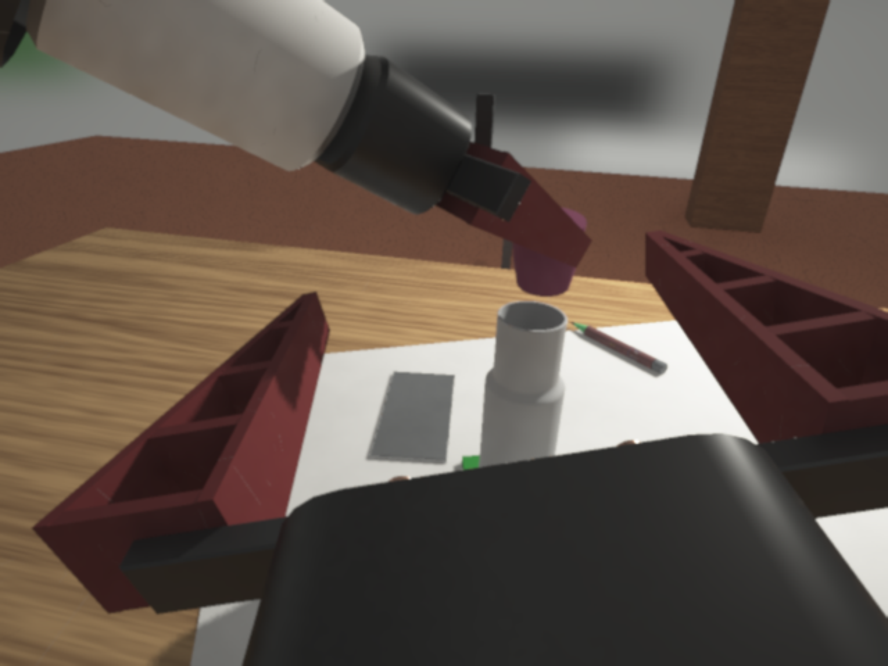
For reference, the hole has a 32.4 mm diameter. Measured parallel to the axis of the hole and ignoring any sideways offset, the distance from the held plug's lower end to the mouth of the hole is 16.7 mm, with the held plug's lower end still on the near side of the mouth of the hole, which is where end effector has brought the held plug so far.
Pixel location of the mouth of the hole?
(532, 315)
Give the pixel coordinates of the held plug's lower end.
(542, 283)
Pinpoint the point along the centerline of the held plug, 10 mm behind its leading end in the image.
(544, 265)
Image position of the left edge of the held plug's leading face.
(516, 281)
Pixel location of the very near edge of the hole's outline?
(530, 329)
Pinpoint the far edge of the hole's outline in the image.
(533, 302)
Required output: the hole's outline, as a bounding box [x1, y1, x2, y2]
[500, 301, 564, 330]
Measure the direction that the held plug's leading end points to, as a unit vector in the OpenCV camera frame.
[0.00, 0.84, 0.54]
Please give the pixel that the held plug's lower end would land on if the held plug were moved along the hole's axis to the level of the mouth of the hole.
(539, 313)
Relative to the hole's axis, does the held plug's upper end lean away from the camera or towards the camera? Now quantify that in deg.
6 deg towards
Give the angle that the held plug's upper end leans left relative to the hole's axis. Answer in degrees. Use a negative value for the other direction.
1
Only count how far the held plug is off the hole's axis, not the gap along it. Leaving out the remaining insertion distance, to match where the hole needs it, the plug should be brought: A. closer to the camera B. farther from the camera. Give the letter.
A
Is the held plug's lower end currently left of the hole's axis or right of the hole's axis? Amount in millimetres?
3.5 mm right
